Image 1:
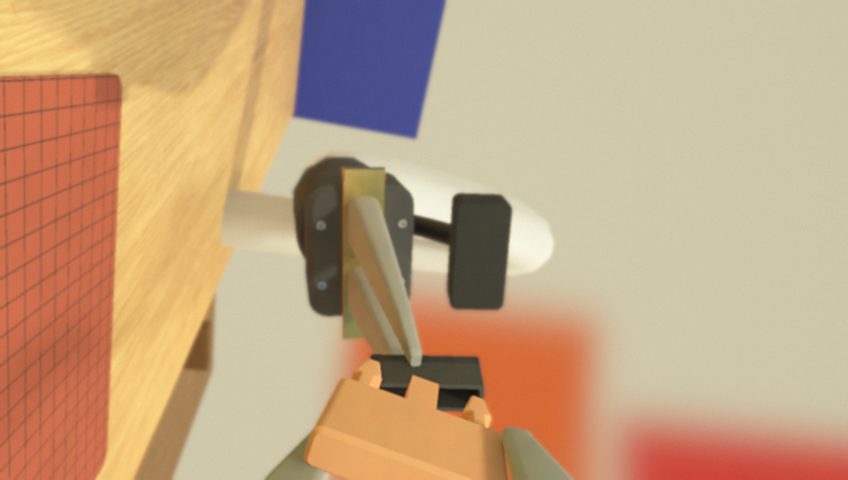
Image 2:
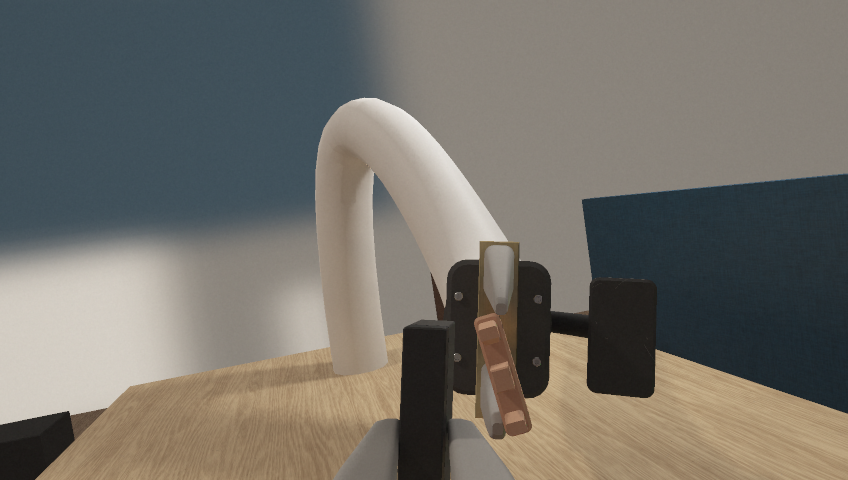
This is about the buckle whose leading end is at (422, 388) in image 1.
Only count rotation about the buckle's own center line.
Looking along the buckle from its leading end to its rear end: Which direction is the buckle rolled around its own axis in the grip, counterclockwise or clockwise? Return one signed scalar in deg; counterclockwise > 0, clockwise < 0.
18
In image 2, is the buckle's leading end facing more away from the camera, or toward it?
toward
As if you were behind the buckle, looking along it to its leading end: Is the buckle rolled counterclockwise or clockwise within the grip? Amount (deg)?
clockwise, 18 degrees
